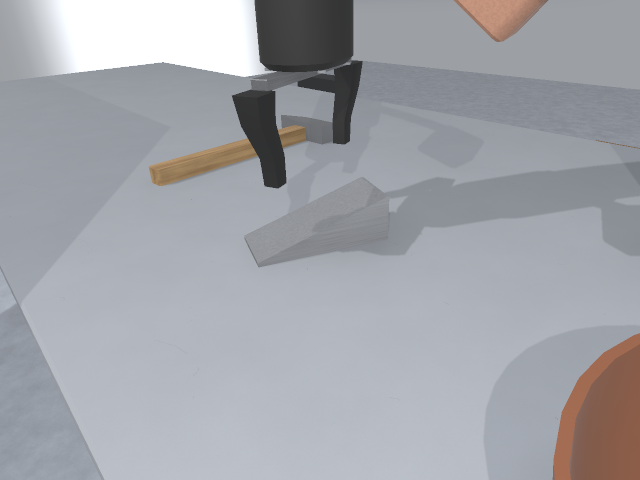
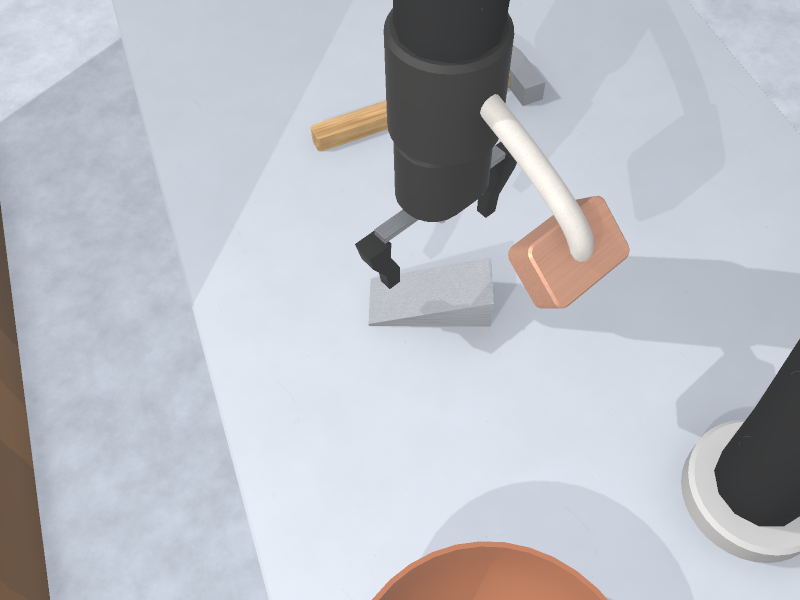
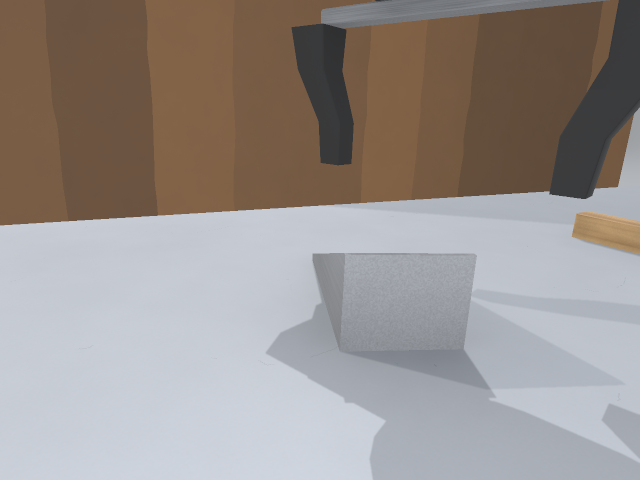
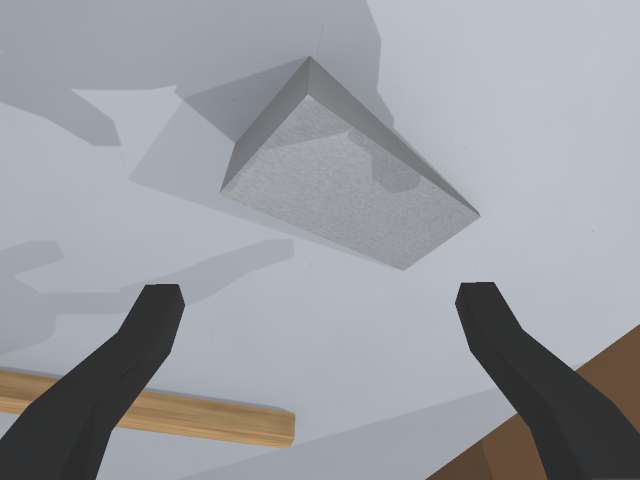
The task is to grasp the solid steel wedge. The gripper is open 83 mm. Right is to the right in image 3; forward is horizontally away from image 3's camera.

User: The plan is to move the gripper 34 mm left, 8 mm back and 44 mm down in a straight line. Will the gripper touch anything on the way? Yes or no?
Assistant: Yes
